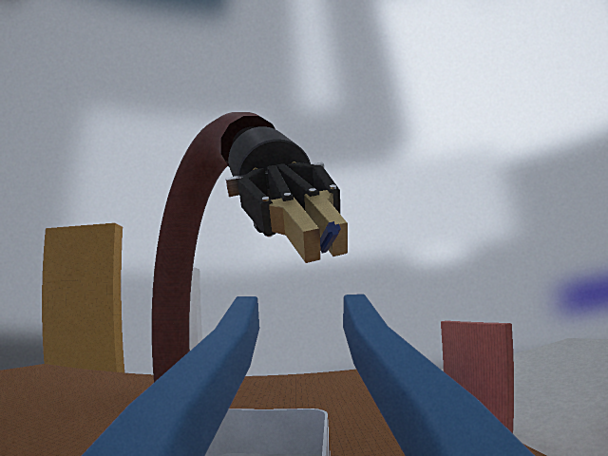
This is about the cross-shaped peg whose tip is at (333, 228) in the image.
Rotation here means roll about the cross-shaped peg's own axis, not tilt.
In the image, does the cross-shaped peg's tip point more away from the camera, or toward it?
toward
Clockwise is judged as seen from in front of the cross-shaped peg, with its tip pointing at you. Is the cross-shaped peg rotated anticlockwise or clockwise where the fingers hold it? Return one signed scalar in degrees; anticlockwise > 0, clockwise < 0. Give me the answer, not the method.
2.5
